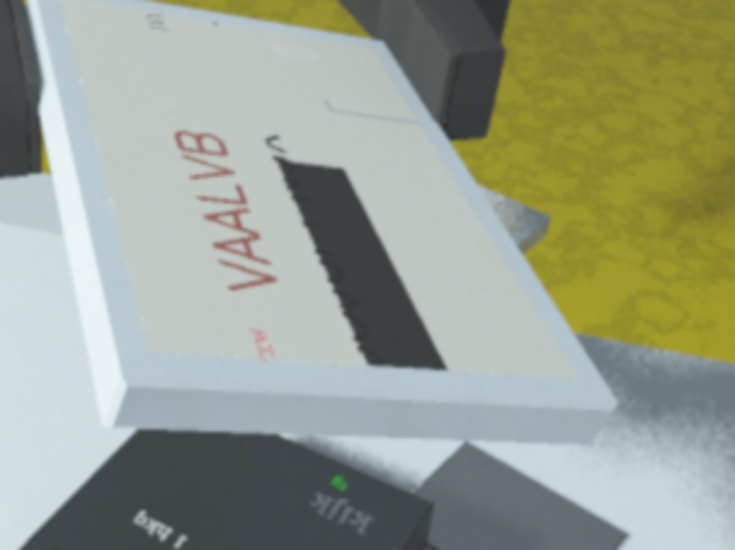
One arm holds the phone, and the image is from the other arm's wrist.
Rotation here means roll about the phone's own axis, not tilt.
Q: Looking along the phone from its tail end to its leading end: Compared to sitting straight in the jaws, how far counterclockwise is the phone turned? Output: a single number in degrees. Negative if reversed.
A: 14
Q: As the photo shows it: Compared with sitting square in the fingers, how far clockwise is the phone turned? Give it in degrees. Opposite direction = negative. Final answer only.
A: 14
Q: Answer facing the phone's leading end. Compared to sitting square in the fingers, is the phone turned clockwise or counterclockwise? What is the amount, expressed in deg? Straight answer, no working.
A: 14° clockwise
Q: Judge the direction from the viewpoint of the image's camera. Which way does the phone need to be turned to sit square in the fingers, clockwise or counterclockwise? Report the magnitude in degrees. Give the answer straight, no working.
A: 14° counterclockwise
